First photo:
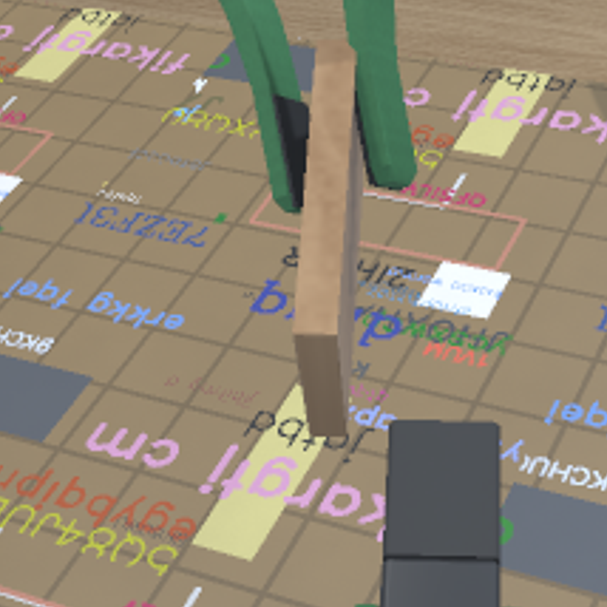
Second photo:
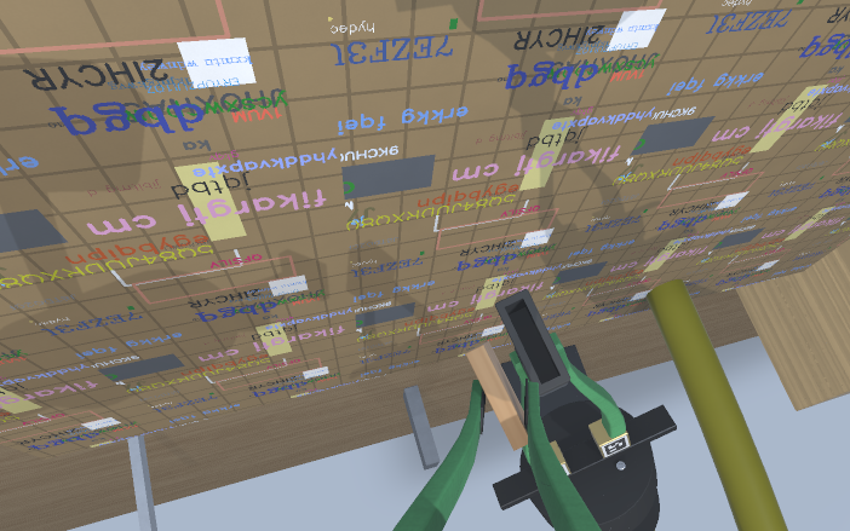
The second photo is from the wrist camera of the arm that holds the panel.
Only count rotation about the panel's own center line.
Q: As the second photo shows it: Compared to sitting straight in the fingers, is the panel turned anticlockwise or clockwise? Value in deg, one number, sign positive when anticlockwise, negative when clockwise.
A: 29
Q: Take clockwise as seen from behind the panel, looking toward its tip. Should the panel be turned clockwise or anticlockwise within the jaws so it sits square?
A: Clockwise
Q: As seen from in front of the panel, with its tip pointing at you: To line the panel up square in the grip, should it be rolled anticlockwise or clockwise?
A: Anticlockwise
